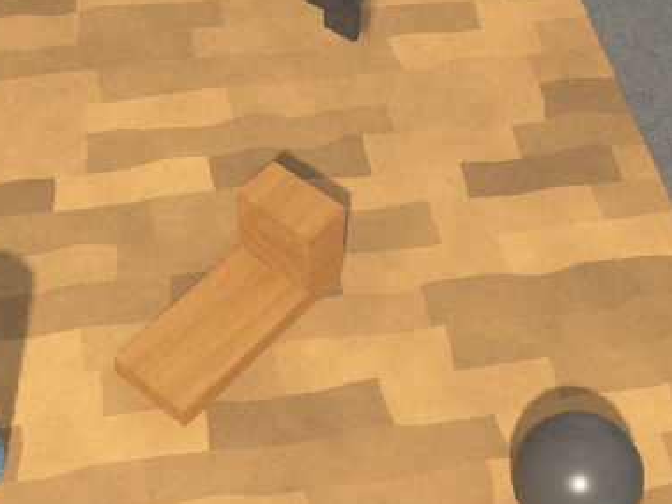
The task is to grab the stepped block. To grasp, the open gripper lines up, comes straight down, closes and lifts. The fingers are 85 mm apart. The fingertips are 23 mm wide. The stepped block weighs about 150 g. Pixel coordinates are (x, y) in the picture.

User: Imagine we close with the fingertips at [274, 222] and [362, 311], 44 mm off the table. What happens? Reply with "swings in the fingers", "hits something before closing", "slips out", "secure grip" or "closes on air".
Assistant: hits something before closing
